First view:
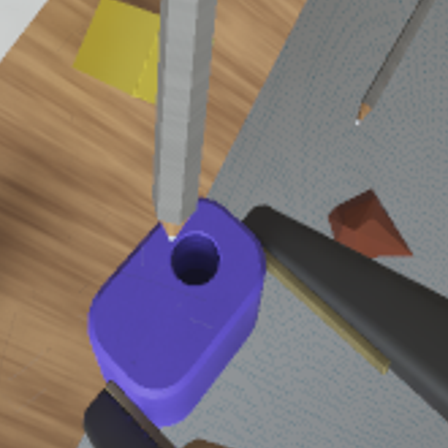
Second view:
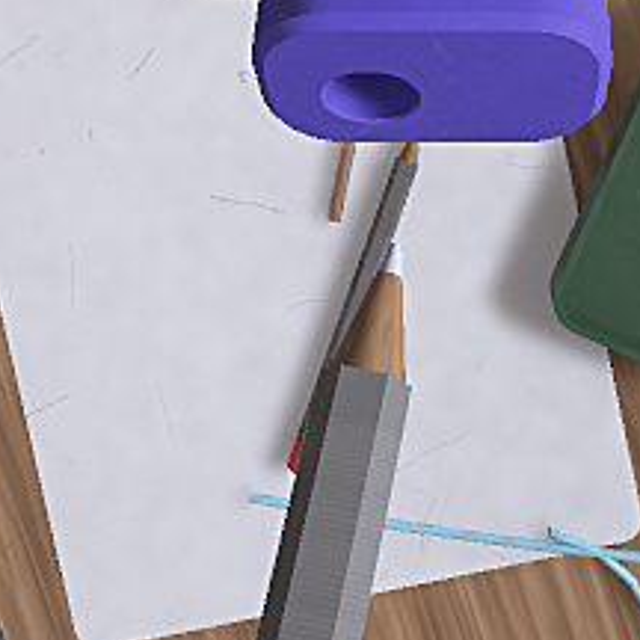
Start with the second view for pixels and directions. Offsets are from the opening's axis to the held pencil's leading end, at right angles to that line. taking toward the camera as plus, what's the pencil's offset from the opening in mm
-2.9 mm
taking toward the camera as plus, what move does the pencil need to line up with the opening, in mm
+2.9 mm
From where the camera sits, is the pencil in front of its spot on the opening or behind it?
behind
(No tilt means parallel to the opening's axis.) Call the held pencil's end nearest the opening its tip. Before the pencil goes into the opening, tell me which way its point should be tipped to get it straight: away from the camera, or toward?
Away
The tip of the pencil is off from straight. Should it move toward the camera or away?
away
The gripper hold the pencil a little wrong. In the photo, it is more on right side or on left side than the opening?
Right side
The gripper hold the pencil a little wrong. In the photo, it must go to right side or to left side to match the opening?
Left side
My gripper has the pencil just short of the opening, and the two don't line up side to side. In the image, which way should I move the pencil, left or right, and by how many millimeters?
Left, 3.2 mm
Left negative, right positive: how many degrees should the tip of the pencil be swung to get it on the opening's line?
-10°
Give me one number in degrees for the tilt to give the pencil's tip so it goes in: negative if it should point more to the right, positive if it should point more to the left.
+10°
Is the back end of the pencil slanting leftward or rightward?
It slants leftward.
